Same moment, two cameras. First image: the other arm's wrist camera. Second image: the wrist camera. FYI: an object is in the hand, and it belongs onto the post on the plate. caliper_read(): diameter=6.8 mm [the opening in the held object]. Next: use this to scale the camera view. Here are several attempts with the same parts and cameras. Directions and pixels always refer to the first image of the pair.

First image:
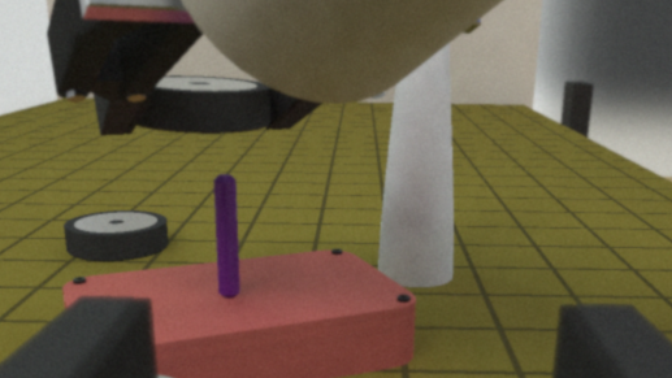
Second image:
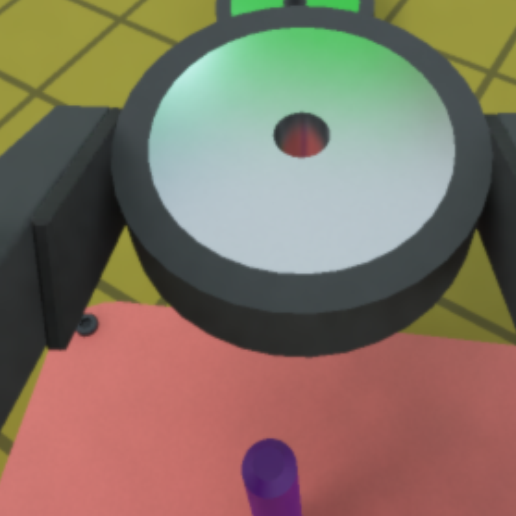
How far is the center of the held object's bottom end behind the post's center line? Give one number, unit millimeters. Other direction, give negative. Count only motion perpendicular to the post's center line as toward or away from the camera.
29
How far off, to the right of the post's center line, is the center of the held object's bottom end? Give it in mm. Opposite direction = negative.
-7
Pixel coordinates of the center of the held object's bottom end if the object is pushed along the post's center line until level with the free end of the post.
(201, 158)
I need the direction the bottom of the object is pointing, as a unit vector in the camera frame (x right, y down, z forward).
[-0.06, 0.94, 0.34]

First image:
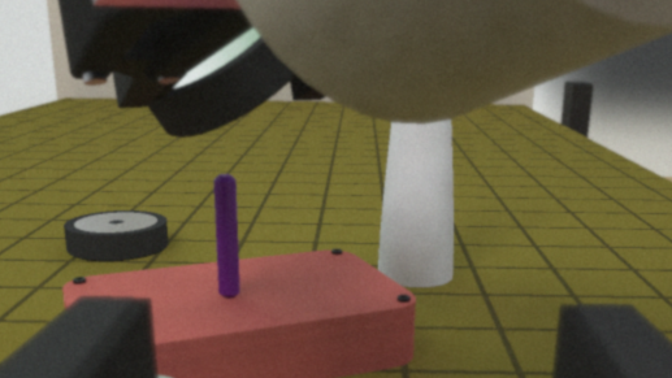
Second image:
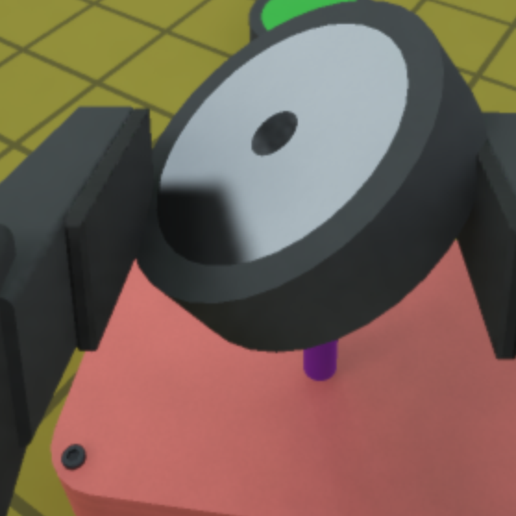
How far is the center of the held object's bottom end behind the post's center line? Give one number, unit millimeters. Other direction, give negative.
-11
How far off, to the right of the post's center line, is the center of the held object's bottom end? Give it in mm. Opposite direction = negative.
4
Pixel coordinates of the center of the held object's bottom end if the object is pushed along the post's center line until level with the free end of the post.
(240, 182)
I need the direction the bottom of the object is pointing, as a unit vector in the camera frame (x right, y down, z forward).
[0.44, 0.71, 0.55]

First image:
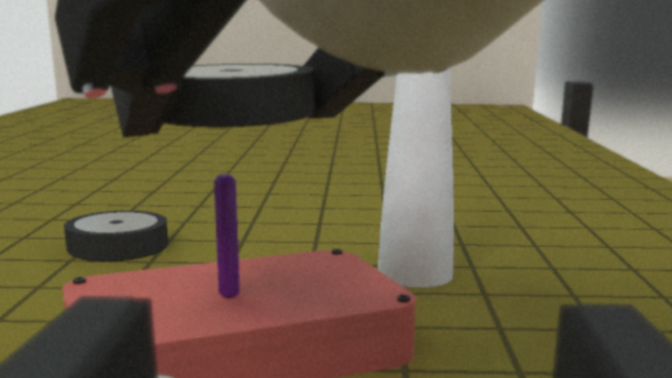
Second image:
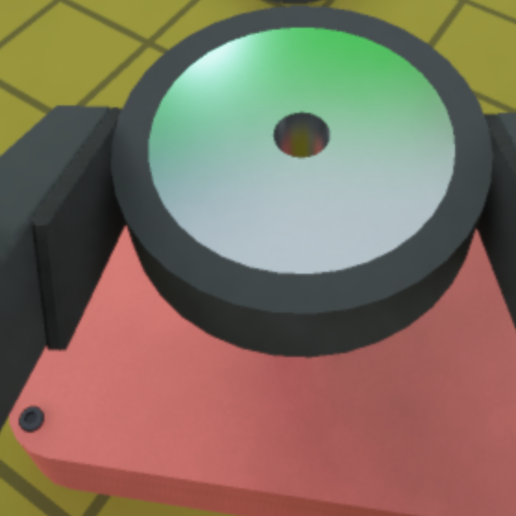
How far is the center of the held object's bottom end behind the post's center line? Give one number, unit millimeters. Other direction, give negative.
-5
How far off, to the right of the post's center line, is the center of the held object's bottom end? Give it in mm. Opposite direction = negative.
3
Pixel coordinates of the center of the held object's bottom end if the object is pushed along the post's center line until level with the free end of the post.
(236, 178)
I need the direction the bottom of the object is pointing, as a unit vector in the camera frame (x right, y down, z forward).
[0.01, 0.94, 0.35]

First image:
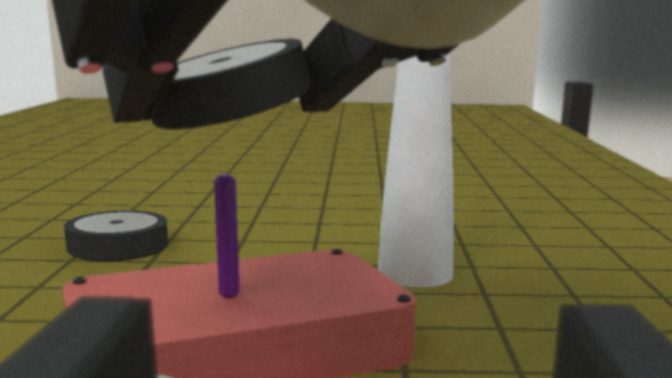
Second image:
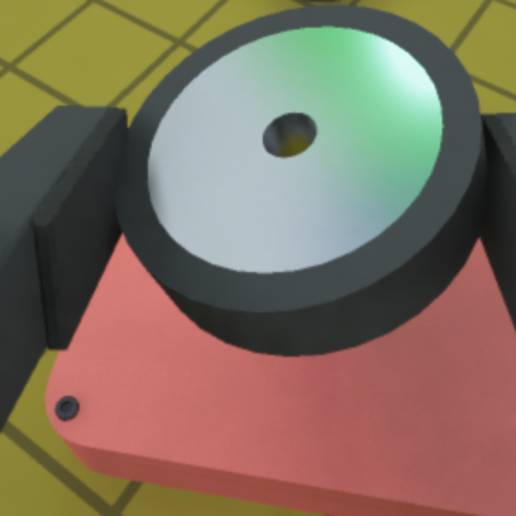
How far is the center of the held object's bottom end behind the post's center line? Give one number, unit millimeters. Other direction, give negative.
-7
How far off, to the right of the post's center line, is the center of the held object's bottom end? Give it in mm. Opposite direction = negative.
3
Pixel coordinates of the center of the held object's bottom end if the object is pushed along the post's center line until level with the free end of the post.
(235, 179)
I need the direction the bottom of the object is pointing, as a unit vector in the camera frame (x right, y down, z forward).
[0.21, 0.88, 0.42]

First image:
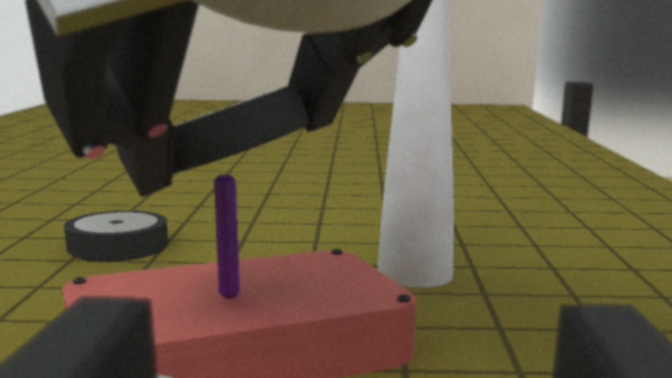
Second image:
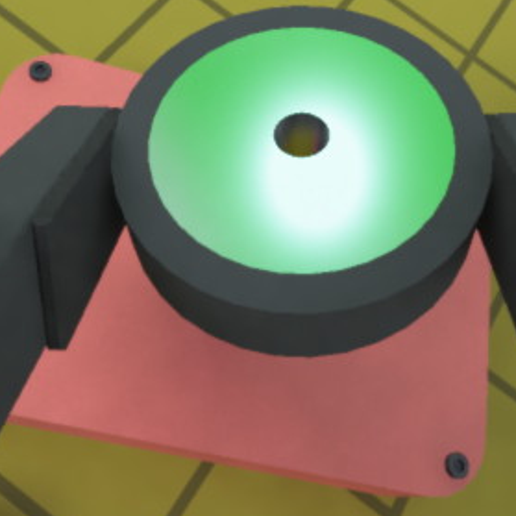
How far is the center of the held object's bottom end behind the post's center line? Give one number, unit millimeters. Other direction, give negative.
2
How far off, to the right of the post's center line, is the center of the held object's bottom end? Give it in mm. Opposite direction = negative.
4
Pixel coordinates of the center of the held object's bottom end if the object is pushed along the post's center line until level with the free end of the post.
(238, 173)
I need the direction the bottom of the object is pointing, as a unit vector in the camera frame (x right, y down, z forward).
[0.32, 0.91, 0.26]

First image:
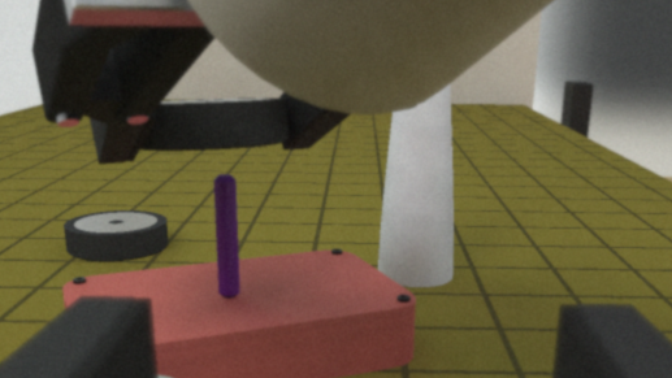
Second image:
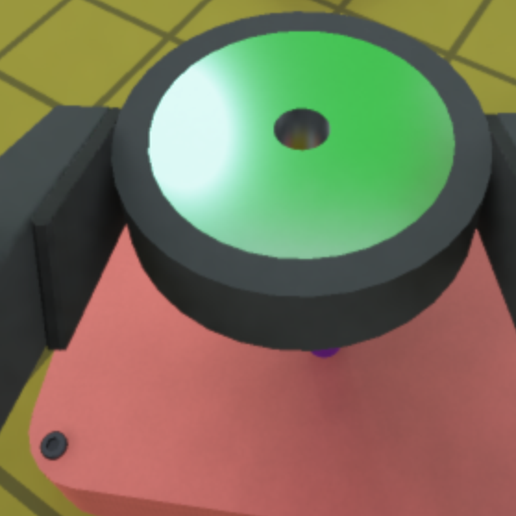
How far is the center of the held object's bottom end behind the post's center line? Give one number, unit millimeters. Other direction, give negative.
-1
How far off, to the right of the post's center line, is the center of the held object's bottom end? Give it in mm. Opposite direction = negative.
-4
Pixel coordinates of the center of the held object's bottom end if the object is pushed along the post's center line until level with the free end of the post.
(211, 175)
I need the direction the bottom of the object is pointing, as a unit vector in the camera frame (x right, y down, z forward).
[0.03, 0.97, 0.25]
